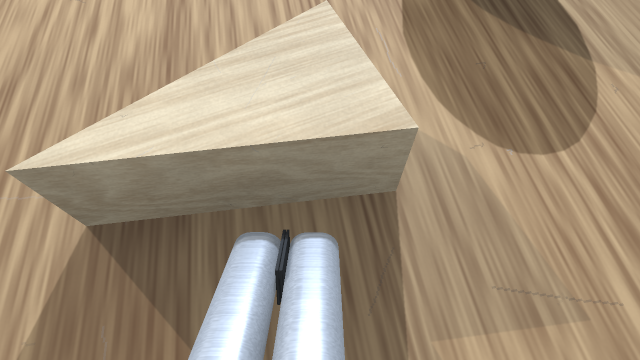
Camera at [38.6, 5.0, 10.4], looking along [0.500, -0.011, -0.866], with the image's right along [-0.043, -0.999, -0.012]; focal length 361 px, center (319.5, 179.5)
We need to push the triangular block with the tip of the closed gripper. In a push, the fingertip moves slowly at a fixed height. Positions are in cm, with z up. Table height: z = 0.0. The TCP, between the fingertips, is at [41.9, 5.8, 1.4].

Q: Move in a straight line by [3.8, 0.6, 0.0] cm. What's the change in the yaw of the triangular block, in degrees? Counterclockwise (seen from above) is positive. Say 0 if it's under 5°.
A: 0

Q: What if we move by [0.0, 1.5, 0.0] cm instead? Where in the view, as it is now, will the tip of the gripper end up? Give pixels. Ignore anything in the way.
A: [228, 247]
